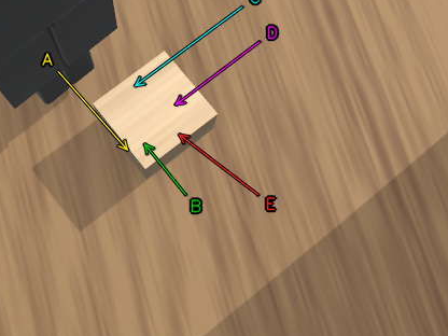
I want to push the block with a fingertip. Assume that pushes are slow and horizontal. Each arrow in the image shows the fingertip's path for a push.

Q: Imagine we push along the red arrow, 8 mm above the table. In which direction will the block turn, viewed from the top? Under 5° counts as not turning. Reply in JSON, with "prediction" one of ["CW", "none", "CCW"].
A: {"prediction": "none"}

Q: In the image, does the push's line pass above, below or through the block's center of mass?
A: Through it

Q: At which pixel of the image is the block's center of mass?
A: (155, 116)

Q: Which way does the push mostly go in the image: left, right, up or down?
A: left
